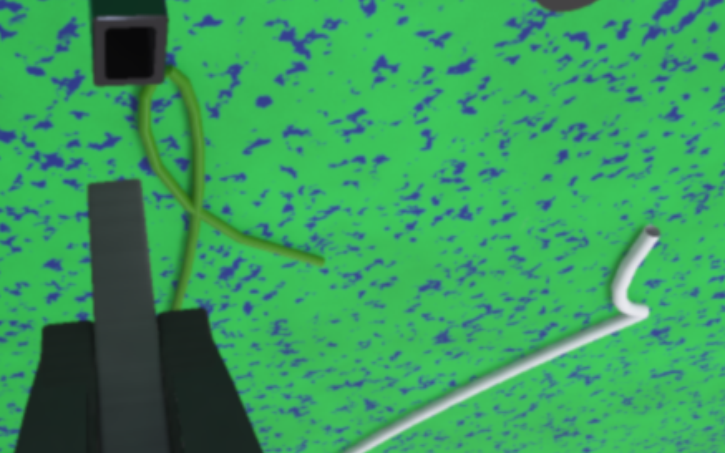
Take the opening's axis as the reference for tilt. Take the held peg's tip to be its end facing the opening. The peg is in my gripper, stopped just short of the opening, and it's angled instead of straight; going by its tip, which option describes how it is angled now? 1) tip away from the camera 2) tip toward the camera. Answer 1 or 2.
1
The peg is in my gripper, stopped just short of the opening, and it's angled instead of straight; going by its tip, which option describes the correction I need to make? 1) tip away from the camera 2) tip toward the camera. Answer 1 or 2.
2
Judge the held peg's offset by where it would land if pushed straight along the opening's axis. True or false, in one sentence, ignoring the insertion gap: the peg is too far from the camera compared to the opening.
True, it is too far from the camera.
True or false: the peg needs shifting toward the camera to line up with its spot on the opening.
True
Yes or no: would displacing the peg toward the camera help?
Yes
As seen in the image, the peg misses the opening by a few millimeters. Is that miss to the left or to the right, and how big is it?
To the left, 5.0 mm
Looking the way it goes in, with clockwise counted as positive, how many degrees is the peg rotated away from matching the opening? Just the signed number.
-3
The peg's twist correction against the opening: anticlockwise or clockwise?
The twist correction is clockwise.
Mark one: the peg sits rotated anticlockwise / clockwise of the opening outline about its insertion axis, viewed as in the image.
anticlockwise
